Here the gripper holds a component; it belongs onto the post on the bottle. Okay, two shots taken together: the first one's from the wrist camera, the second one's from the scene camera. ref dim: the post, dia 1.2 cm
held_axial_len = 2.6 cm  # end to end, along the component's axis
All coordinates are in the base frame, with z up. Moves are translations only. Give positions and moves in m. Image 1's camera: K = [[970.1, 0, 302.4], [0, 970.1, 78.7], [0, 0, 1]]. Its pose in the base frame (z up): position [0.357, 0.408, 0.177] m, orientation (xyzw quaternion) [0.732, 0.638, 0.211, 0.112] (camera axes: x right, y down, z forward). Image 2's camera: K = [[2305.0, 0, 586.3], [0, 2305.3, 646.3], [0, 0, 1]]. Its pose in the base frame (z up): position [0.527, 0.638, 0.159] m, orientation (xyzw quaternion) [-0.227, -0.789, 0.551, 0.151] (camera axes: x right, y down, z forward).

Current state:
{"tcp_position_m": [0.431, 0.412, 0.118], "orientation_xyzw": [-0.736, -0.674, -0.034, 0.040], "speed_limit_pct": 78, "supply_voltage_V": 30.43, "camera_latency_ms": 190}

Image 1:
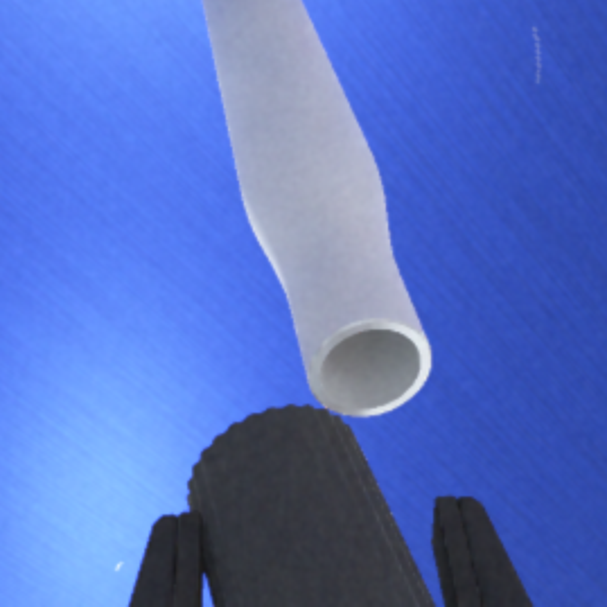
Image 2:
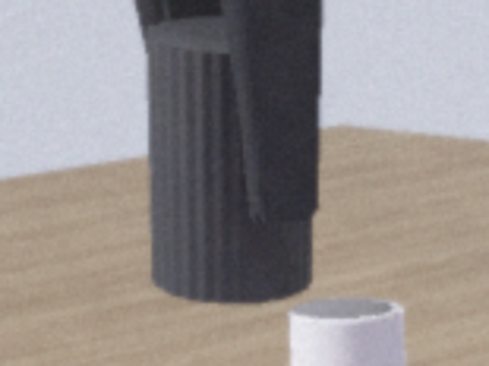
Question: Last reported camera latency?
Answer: 190 ms
